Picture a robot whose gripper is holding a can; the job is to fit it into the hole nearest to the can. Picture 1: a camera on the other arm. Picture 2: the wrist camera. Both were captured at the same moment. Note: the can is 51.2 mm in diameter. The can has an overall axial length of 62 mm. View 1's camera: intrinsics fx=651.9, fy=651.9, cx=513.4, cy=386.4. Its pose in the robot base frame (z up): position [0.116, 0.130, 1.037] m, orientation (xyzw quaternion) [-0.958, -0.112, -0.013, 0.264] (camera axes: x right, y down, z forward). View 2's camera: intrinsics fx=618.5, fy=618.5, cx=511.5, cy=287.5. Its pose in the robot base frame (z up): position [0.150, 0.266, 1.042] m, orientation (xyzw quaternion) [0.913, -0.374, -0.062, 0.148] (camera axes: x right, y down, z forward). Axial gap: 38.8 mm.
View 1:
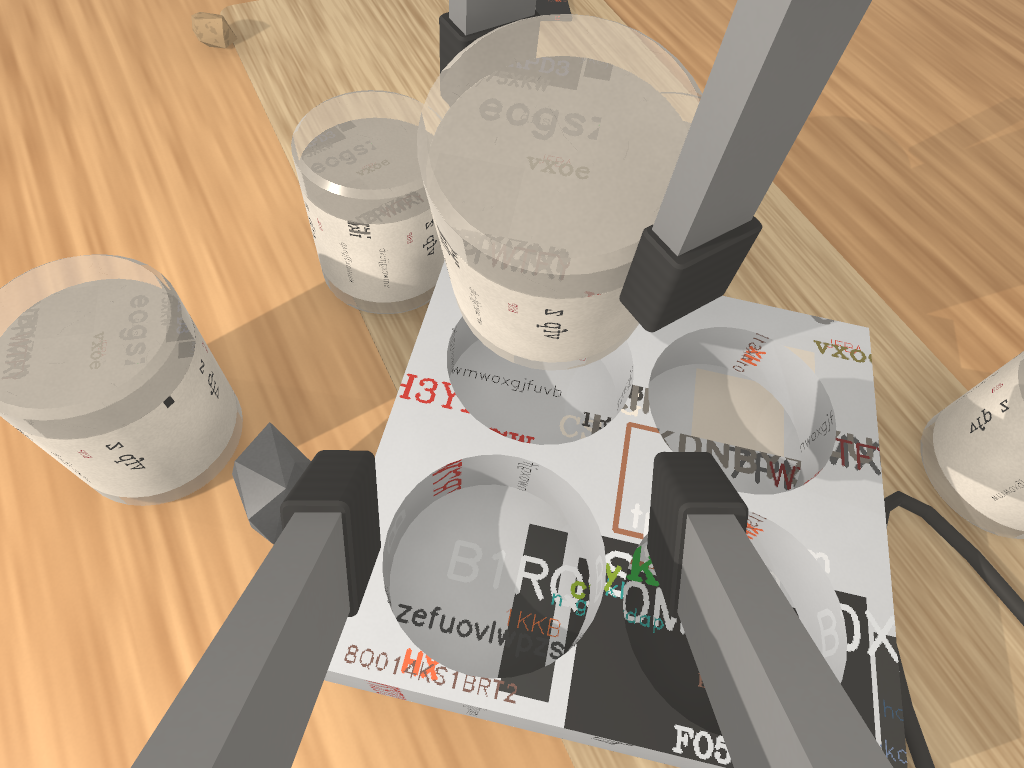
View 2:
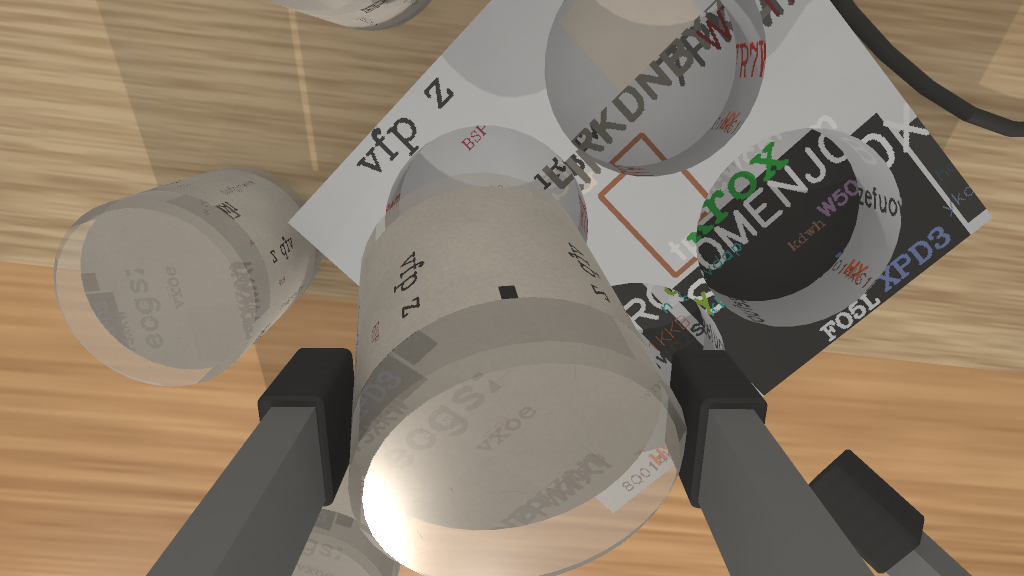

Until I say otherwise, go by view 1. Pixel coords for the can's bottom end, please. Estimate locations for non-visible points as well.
(551, 278)
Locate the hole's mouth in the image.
(540, 359)
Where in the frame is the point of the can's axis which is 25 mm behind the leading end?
(556, 233)
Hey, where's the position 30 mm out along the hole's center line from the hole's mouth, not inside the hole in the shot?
(554, 300)
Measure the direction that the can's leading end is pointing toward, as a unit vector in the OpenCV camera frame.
[0.02, 0.24, 0.97]
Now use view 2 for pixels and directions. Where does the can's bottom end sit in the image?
(474, 274)
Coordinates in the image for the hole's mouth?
(486, 230)
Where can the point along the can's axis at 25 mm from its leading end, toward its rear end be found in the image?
(490, 338)
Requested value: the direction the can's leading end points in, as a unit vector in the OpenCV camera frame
[-0.18, -0.53, 0.83]
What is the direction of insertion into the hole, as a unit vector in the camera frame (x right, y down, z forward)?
[0.00, -0.32, 0.95]
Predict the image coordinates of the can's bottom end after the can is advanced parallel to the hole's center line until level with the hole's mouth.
(482, 234)
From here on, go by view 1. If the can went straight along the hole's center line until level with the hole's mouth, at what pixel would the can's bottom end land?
(535, 358)
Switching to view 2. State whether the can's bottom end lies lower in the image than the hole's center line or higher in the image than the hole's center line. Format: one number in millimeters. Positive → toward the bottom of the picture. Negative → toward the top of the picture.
1.3
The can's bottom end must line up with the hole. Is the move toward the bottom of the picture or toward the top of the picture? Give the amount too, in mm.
1.3 mm up
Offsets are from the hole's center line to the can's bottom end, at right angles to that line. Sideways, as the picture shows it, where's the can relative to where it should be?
Too far left
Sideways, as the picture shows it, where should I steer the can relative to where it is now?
Further right
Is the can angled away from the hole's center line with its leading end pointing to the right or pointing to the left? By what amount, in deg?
10 deg left
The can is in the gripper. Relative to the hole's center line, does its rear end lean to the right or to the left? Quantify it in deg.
10 deg right
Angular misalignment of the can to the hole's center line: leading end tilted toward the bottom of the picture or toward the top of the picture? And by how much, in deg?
14 deg up
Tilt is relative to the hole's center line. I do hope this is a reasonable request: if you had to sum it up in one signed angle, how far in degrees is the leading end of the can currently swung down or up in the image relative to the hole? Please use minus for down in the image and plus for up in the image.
+14°
